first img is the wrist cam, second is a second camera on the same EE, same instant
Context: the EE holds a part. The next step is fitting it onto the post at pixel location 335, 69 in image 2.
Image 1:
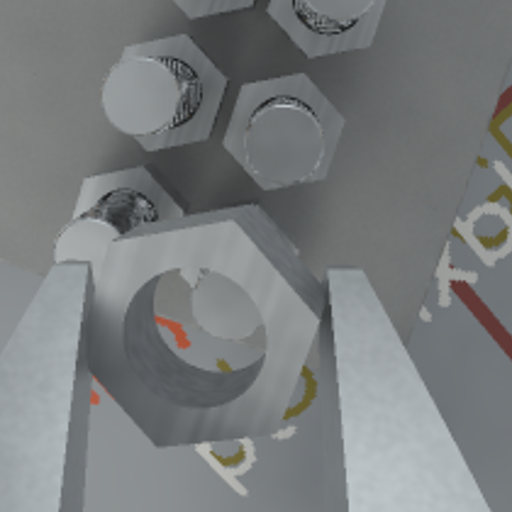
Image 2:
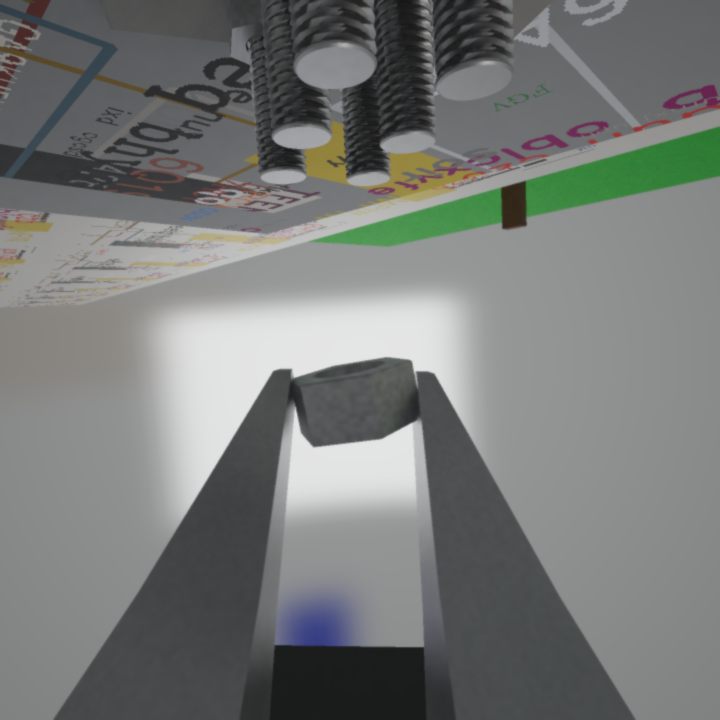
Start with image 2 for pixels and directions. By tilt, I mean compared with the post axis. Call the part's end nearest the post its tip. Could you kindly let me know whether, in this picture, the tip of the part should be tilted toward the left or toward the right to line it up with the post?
The tip should be tilted toward the right.

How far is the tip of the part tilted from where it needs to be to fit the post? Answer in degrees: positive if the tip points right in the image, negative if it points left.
-7°

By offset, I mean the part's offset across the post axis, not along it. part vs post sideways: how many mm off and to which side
1 mm, left

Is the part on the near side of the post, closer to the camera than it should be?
No

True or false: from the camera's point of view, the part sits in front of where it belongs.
False

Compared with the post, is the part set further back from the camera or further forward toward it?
Further back
